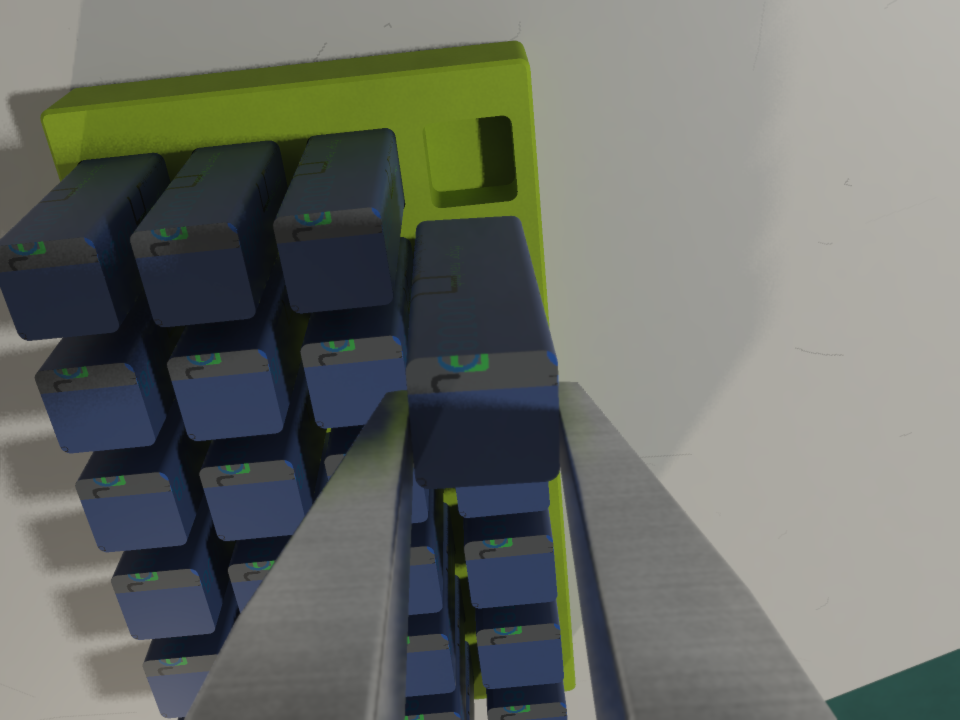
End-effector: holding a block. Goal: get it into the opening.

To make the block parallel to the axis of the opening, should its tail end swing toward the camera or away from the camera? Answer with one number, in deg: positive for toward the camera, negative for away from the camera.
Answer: -5
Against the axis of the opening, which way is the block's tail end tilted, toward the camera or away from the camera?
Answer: Toward
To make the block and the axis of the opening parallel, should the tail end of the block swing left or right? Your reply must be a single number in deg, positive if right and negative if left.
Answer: -1
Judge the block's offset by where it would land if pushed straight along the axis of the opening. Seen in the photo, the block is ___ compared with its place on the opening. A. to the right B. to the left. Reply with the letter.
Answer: B
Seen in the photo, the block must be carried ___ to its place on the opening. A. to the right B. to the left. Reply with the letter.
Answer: A
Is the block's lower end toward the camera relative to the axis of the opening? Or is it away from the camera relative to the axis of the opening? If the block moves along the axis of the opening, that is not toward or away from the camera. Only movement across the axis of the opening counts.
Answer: Away
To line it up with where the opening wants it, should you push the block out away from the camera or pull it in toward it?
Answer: Pull in
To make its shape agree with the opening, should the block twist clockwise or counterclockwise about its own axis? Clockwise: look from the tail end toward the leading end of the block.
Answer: Counterclockwise
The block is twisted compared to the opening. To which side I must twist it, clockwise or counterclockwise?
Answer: Counterclockwise
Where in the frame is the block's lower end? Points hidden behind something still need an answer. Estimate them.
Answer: (471, 268)
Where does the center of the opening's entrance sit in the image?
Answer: (470, 162)
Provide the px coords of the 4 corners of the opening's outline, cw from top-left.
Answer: (421, 124), (511, 114), (518, 200), (432, 209)
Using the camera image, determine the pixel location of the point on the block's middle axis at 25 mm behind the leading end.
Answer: (474, 311)
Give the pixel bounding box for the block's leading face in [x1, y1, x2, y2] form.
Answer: [414, 215, 524, 320]
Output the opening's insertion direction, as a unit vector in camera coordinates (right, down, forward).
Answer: [-0.03, -0.49, 0.87]
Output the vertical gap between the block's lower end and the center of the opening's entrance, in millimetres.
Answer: 55.8 mm
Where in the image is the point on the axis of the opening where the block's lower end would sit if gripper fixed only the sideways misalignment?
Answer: (475, 244)
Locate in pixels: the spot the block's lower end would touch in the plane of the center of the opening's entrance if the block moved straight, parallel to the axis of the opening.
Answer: (467, 183)
